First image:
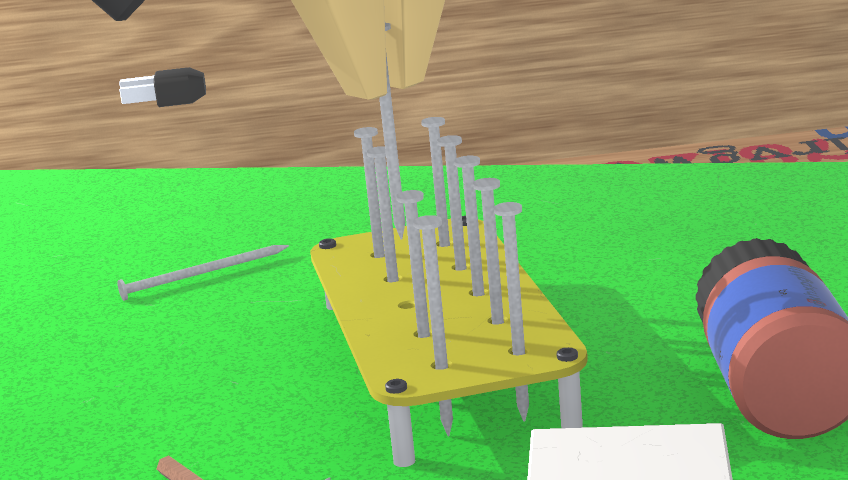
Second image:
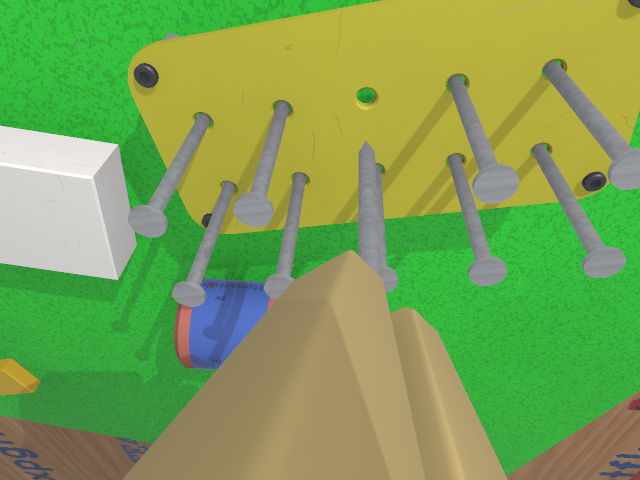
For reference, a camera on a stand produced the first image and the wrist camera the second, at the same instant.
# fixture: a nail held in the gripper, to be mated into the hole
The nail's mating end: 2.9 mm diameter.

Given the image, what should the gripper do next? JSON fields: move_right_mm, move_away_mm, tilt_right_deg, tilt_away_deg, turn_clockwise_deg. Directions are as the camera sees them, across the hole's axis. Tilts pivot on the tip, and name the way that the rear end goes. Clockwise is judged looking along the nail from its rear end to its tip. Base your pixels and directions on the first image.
{"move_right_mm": -0.2, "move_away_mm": 0.2, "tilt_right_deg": 1, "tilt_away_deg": 0, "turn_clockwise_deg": 0}
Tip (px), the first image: (401, 239)
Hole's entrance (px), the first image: (407, 304)
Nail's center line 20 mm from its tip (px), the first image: (392, 163)
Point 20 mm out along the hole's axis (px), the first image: (399, 231)
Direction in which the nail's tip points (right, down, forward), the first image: [0.10, 0.93, 0.36]
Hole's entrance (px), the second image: (366, 98)
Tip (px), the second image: (366, 142)
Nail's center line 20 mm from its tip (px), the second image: (368, 208)
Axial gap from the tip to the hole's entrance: 18.0 mm
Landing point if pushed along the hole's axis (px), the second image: (365, 99)
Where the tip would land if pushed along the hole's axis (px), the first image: (408, 304)
